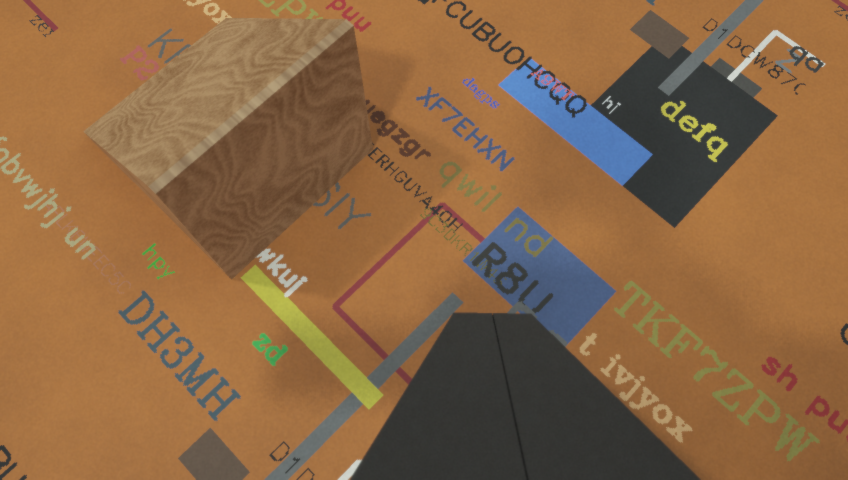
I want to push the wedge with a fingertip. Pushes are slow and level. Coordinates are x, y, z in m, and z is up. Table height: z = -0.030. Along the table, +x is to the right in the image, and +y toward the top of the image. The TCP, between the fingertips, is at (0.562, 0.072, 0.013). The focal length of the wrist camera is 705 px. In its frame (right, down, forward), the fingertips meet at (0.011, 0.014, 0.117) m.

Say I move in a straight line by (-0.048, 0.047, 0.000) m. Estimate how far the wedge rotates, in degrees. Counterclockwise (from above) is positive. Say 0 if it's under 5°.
0
